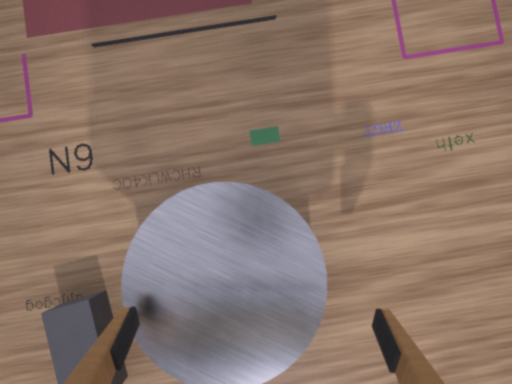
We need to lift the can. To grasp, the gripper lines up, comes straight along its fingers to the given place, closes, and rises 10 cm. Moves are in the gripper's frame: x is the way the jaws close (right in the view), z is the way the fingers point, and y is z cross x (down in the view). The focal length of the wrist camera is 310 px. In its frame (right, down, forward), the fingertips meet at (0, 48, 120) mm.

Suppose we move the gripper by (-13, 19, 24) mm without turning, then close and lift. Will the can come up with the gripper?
Yes.

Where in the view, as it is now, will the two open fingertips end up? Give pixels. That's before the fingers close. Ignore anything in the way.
(134, 302) and (322, 304)
